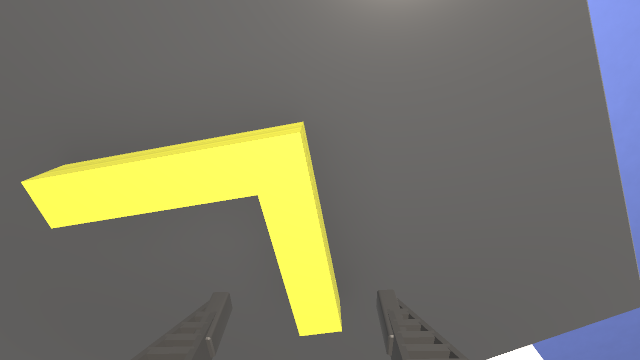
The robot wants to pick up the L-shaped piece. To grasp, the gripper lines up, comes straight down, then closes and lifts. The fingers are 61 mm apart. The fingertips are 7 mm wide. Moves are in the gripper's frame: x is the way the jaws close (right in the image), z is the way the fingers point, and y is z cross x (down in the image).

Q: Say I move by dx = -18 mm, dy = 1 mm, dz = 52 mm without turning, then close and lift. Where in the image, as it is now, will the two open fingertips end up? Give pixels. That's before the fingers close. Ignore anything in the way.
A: [228, 233] and [330, 231]

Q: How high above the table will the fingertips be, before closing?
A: 7 mm

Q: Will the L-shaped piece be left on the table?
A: No.
